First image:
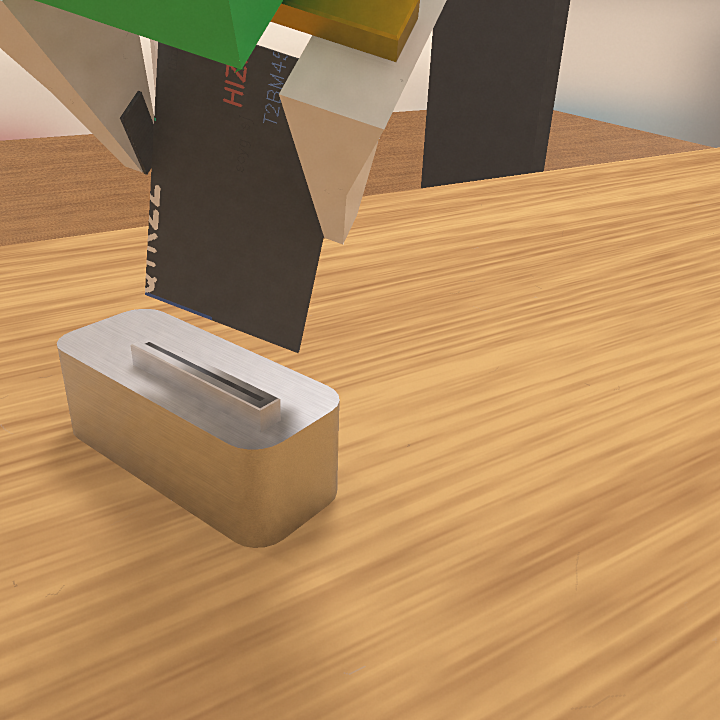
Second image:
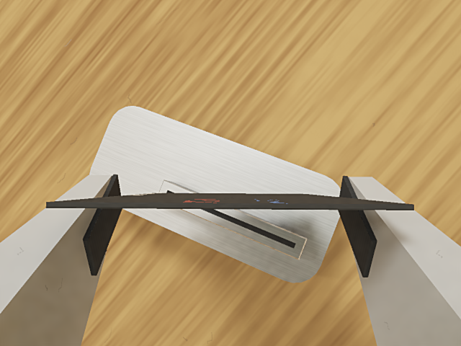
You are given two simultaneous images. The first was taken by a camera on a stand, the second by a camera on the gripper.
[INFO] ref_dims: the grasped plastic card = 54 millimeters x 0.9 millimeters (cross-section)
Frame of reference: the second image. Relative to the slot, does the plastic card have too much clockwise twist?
No.
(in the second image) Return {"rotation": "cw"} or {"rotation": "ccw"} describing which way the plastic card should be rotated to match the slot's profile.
{"rotation": "cw"}
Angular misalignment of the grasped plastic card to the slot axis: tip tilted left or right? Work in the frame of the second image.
left
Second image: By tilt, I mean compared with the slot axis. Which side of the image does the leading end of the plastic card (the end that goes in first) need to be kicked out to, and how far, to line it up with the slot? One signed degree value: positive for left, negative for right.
-12°
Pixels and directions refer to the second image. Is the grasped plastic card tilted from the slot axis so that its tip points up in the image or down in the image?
up
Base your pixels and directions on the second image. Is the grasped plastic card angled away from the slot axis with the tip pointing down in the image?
no
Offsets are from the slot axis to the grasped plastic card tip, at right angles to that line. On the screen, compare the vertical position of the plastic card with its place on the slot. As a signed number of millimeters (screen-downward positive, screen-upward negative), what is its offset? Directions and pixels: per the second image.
-8.2 mm
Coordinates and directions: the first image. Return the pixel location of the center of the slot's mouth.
[201, 369]
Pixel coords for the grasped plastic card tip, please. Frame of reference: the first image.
[221, 323]
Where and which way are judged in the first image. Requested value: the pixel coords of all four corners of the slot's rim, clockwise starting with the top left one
[145, 344], [149, 342], [264, 398], [259, 400]
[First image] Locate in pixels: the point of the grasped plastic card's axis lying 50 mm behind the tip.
[239, 178]
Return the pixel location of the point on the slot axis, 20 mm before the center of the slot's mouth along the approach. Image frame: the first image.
[196, 312]
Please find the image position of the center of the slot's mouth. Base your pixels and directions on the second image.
[228, 217]
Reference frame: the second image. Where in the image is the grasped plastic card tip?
[230, 194]
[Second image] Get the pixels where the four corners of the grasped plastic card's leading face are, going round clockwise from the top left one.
[158, 192], [301, 193], [301, 196], [158, 195]
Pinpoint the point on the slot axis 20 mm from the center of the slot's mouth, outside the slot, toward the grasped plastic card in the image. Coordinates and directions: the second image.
[215, 217]
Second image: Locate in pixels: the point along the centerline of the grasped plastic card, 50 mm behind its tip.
[230, 198]
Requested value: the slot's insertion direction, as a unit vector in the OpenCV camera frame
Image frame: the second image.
[0.22, 0.11, 0.97]
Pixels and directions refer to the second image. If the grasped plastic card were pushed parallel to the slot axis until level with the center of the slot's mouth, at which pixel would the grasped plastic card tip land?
[237, 196]
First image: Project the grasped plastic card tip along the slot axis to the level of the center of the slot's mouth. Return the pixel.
[223, 359]
